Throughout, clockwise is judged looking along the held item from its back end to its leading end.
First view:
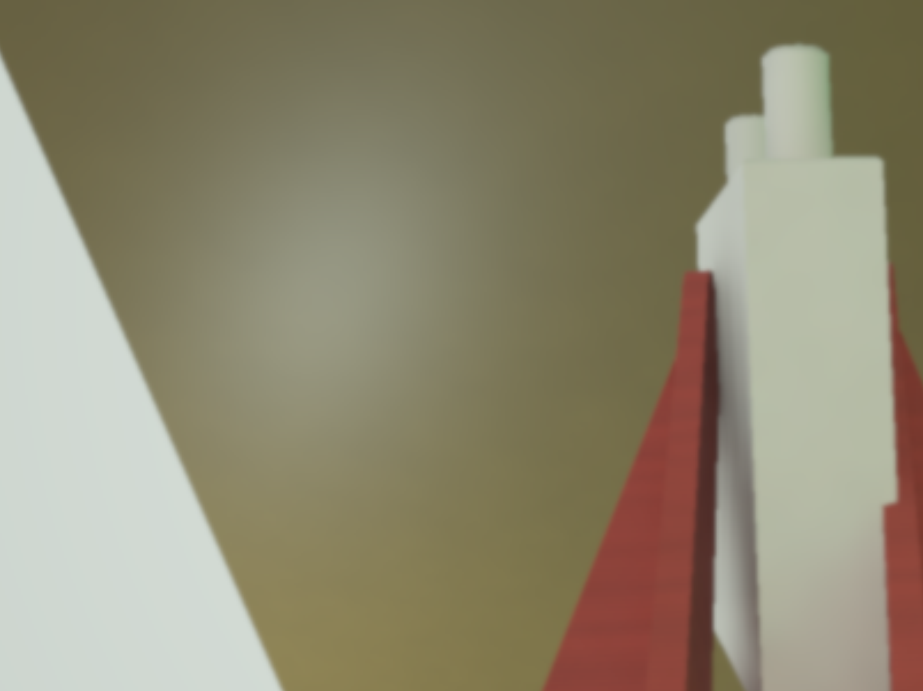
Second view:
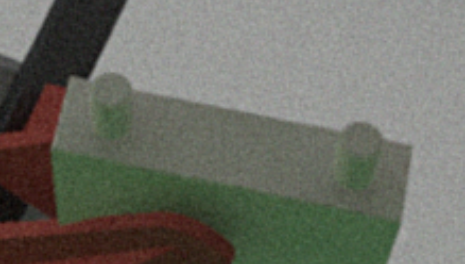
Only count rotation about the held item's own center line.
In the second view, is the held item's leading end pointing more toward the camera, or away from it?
Toward
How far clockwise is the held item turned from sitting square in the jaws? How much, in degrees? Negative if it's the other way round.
+10.7
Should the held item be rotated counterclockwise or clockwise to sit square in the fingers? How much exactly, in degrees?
Counterclockwise, 10.7°
